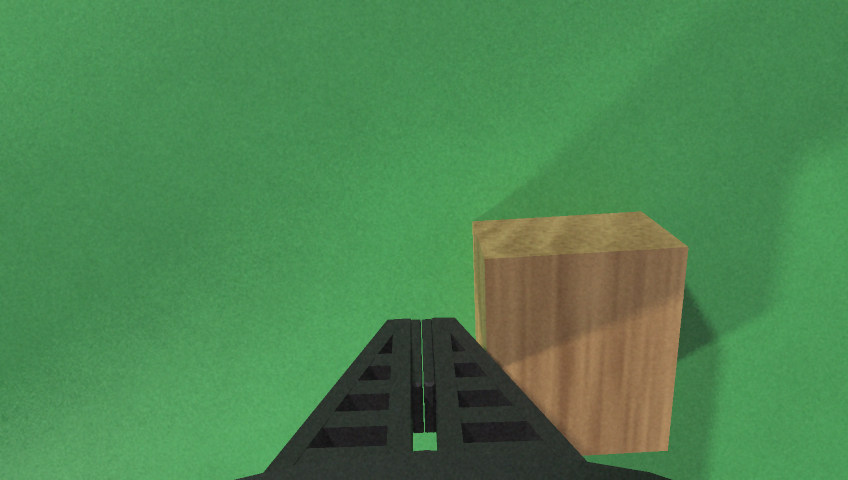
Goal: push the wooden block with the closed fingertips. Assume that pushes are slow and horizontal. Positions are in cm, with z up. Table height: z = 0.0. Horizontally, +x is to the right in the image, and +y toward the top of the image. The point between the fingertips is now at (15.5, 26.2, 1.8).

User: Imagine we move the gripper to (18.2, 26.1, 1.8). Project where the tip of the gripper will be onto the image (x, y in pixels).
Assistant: (553, 347)

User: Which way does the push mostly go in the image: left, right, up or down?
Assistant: right

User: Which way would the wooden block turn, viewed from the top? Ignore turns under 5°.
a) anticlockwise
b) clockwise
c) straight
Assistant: c
